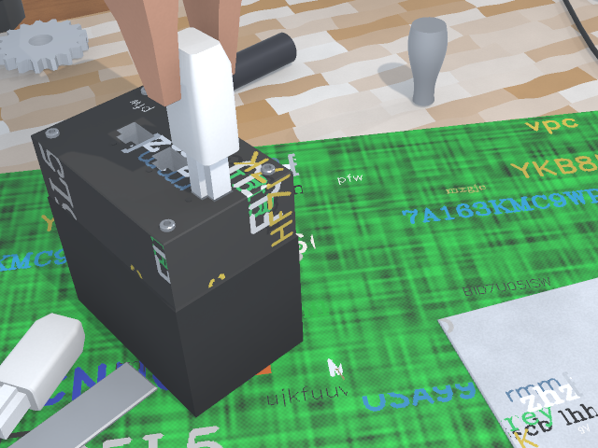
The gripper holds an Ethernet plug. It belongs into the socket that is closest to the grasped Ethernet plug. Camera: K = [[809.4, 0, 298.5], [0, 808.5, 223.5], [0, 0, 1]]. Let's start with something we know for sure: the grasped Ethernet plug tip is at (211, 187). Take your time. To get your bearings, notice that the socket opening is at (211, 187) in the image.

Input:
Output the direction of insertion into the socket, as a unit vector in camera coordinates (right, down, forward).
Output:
[0.04, 0.76, 0.65]
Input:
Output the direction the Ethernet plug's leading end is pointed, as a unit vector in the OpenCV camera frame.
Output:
[0.03, 0.76, 0.65]
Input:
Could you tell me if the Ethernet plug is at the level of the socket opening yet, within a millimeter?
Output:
Yes
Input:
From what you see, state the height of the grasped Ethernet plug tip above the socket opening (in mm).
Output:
0.2
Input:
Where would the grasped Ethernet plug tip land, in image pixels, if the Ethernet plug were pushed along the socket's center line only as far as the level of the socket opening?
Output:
(211, 187)
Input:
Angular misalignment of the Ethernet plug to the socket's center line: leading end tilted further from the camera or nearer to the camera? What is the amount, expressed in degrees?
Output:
0 degrees
